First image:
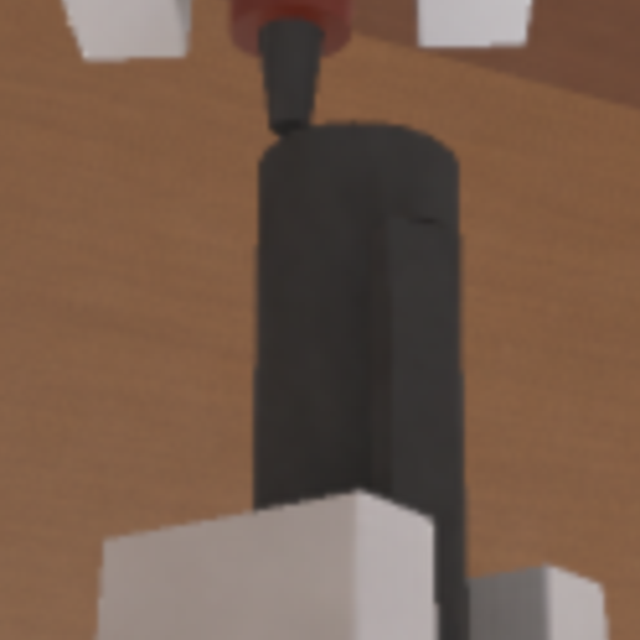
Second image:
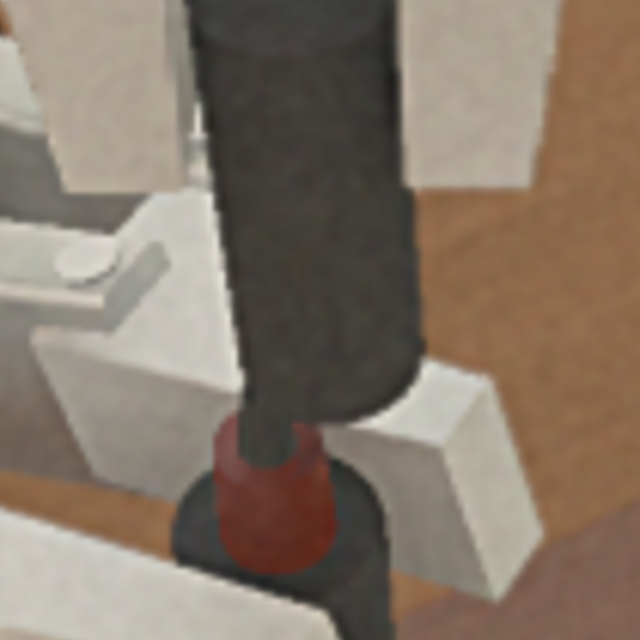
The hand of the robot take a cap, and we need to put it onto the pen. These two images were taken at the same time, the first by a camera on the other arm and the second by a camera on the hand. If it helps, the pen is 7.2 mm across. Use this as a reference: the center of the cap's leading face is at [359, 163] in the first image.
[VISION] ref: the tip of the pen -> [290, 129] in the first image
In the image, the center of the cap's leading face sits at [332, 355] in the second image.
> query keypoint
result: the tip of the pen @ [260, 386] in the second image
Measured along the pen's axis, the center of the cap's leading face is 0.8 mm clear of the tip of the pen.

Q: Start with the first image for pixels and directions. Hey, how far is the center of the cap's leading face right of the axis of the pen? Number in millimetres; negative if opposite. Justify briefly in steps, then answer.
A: Leading end at [359, 163], pen at [290, 129]
Gap along the axis ≈ 0.8 mm
Pushed straight on, it lands at [358, 149]
Its miss has a component of 68.5 px right
Scale that way ≈ 19.09 px/mm
Offset = 68.5 / 19.09 = 3.6 mm
=> 3.6
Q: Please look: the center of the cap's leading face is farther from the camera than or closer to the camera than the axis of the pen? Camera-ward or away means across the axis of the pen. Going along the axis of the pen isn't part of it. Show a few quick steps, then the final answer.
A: The first image: leading end at [359, 163], pen at [290, 129]
The second image: leading end at [332, 355], pen at [260, 386]
Let g be the gap along the axis, d the offset away from the first image's camera, and s the offset to the right in the first image
s ≈ 3.6 mm
In the first image it looks 1.7 mm out along the axis: 0.9 g + 0.43 d - 0.01 s = 1.7
In the second image it looks 1.3 mm out along the axis: 0.63 g - 0.52 d + 0.58 s = 1.3
Solving: g = 0.8 mm, d = 2.4 mm
=> farther
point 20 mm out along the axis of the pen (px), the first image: [293, 507]
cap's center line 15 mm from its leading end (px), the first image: [358, 437]
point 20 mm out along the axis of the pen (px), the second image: [230, 140]
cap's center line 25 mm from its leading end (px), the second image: [298, 40]
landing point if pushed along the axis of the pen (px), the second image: [333, 363]
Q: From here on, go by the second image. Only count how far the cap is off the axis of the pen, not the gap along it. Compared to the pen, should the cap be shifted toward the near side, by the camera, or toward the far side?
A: Toward the near side, 1.1 mm.
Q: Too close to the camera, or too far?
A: Too far.
